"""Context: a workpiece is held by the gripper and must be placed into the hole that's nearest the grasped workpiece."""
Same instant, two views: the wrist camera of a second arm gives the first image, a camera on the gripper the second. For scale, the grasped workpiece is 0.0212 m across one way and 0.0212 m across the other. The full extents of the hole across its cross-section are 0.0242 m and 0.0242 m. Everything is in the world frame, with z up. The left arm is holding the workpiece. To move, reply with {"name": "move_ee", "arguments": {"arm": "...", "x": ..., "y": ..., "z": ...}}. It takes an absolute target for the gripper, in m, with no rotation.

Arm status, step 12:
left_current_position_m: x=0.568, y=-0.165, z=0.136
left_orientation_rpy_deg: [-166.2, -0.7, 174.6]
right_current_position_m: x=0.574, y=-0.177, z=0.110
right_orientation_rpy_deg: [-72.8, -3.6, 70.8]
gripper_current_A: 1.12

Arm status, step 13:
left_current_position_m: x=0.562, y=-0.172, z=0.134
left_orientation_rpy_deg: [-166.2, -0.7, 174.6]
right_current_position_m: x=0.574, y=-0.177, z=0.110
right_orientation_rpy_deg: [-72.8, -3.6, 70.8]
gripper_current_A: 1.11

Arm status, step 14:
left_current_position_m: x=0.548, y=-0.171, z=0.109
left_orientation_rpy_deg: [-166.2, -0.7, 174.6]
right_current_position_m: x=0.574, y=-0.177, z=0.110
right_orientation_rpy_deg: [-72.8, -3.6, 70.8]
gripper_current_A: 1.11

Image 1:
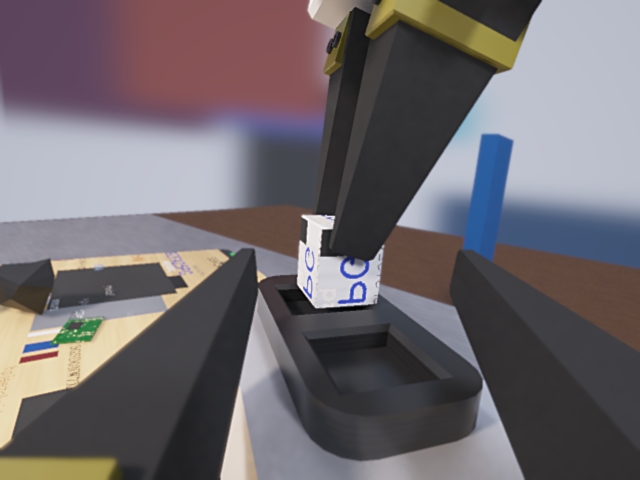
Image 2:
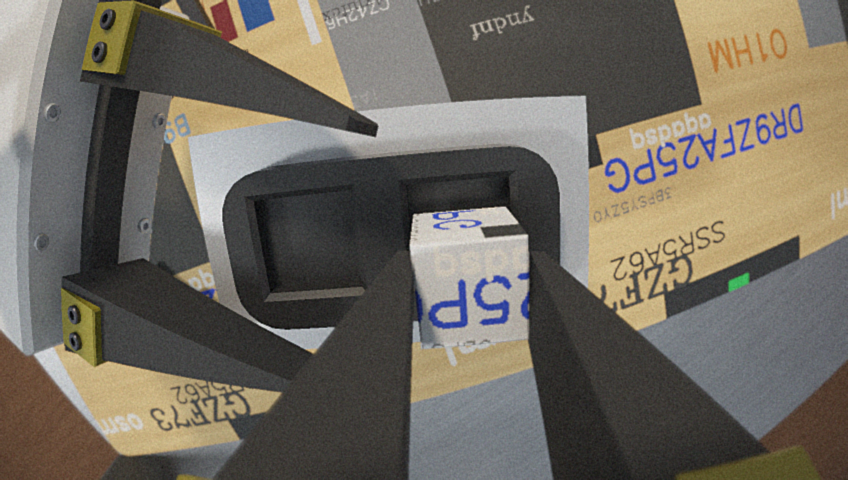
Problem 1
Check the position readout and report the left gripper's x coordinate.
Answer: 0.548

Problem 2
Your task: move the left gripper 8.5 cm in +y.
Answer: {"name": "move_ee", "arguments": {"arm": "left", "x": 0.548, "y": -0.086, "z": 0.109}}

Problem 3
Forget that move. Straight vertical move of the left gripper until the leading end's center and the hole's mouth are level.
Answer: {"name": "move_ee", "arguments": {"arm": "left", "x": 0.548, "y": -0.171, "z": 0.109}}
